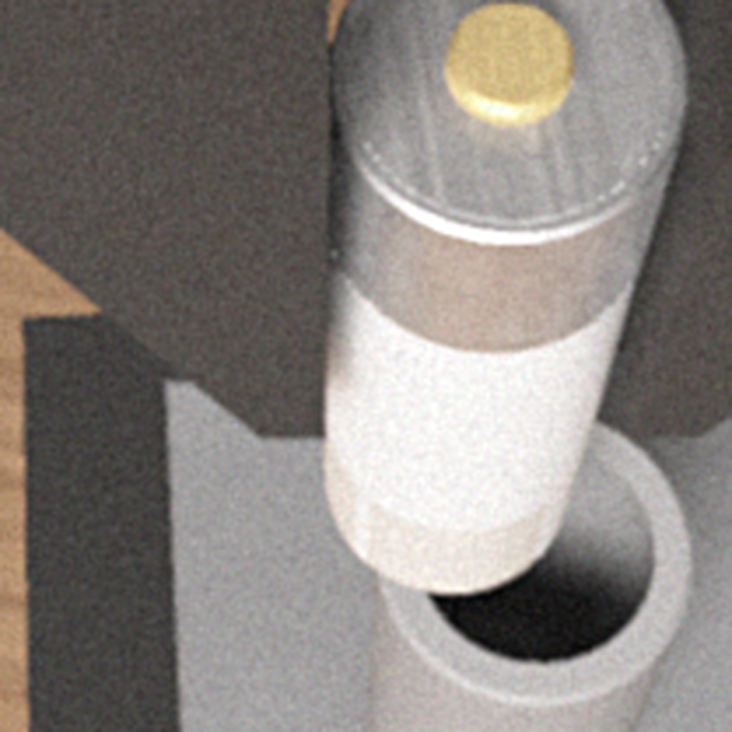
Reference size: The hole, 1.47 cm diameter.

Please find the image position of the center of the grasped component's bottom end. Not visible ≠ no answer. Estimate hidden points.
(447, 474)

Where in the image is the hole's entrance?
(535, 548)

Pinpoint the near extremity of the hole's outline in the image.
(517, 662)

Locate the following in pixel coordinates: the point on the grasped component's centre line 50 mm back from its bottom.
(508, 71)

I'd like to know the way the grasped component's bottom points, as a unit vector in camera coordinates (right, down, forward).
[-0.01, 0.40, 0.92]

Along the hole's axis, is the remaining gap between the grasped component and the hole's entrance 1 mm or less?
No

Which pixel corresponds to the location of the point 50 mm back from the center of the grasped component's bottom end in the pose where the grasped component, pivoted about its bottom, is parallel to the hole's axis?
(505, 4)

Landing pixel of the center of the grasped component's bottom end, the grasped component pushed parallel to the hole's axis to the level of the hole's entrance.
(441, 529)

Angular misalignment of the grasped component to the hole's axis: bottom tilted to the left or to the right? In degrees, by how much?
Left, 1 degree

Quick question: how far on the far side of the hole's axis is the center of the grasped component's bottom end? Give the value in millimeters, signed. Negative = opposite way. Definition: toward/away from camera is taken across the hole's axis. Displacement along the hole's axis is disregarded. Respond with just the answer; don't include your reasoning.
0

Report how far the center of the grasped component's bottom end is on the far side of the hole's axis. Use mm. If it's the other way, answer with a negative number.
0

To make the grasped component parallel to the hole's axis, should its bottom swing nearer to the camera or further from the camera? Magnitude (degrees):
Nearer, 3 degrees
